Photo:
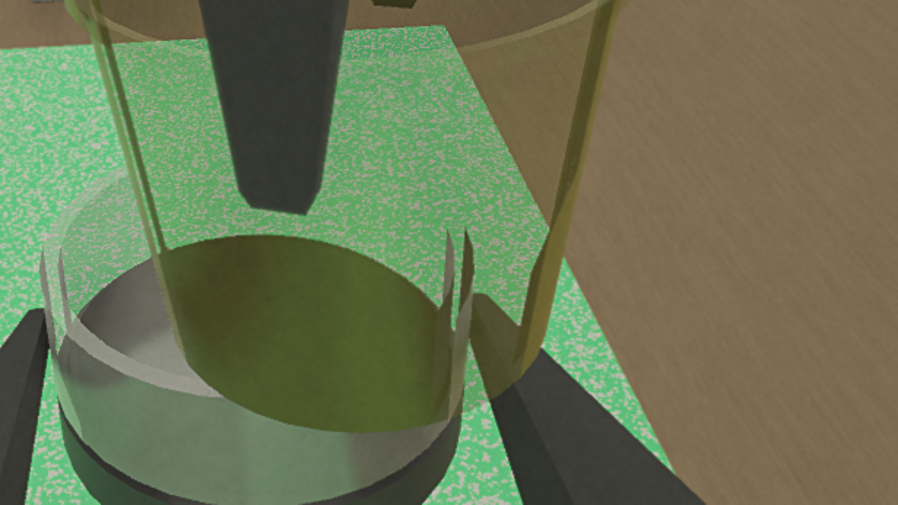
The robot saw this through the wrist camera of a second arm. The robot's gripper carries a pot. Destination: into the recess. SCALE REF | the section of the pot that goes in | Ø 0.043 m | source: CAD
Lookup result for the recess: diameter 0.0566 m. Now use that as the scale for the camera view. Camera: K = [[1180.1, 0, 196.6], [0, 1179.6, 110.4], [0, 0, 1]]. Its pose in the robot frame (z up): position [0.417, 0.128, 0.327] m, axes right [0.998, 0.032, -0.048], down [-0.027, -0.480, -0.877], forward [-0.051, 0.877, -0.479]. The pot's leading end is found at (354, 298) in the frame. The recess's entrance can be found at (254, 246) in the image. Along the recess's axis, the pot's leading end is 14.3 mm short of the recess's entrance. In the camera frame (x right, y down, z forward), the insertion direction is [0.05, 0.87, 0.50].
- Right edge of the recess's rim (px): (453, 247)
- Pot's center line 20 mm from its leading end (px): (350, 150)
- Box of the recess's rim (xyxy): [58, 144, 454, 382]
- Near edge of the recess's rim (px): (247, 383)
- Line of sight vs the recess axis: 53 deg
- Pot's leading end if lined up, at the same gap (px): (252, 162)
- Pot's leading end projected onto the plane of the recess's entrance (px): (352, 391)
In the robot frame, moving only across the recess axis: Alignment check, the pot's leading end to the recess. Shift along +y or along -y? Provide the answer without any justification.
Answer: +y
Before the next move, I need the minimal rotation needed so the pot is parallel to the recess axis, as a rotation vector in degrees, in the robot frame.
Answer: [1, 2, 0]
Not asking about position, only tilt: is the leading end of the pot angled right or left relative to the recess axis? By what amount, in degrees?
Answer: 2 deg right
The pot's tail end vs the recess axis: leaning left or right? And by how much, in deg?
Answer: 2 deg left
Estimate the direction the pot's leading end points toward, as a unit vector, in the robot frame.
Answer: [0.04, 0.00, -1.00]
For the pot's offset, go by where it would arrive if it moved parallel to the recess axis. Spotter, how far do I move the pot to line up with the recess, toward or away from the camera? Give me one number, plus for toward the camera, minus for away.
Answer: -29 mm
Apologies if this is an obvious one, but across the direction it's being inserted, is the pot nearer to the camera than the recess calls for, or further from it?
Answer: nearer
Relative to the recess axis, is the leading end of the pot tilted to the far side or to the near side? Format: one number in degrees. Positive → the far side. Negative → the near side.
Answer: -1
